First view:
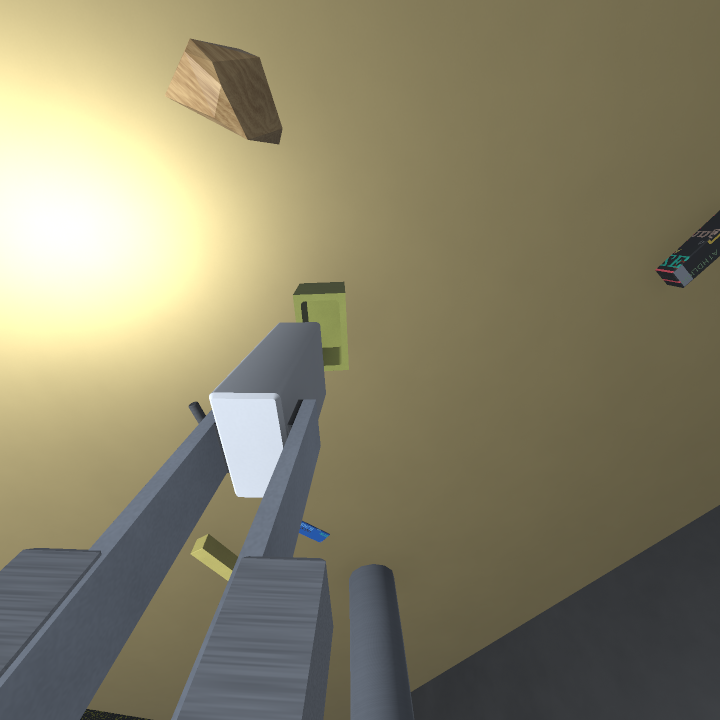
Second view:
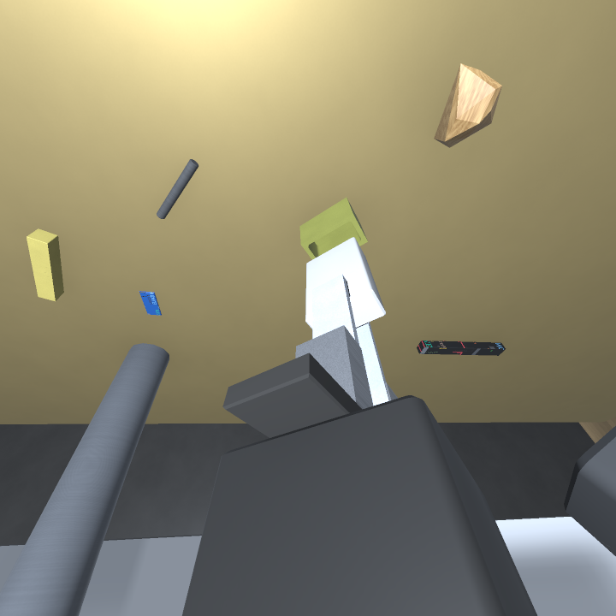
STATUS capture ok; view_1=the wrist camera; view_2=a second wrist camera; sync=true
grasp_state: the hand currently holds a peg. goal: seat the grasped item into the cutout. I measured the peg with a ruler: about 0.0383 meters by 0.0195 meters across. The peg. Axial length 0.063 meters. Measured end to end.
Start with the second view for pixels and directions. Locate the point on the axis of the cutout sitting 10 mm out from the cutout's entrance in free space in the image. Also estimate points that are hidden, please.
[336, 249]

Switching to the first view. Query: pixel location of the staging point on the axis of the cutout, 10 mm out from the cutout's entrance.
[321, 341]

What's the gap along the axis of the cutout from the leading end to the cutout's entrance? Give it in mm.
34.0 mm

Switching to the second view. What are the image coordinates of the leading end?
[335, 260]

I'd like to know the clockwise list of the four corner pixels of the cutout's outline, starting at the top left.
[307, 245], [350, 220], [362, 240], [320, 263]

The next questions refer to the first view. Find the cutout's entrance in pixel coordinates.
[322, 334]

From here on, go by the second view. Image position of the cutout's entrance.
[334, 243]

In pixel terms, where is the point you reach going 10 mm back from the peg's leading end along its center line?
[336, 267]

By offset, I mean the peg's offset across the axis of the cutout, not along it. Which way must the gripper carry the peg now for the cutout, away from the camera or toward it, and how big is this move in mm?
Away from the camera, 7.1 mm.

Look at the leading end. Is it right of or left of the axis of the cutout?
left

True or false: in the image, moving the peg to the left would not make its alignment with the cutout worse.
False

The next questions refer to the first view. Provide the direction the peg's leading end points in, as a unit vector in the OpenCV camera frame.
[0.05, -0.42, 0.91]

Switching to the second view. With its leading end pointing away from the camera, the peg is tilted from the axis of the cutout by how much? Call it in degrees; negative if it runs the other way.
+6

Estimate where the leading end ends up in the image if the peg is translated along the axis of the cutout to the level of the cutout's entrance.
[330, 236]

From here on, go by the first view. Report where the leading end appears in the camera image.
[303, 360]

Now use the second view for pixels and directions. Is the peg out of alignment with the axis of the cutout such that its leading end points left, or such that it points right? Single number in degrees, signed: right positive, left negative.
+1

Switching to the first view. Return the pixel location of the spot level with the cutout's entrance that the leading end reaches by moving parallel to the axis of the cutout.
[309, 335]
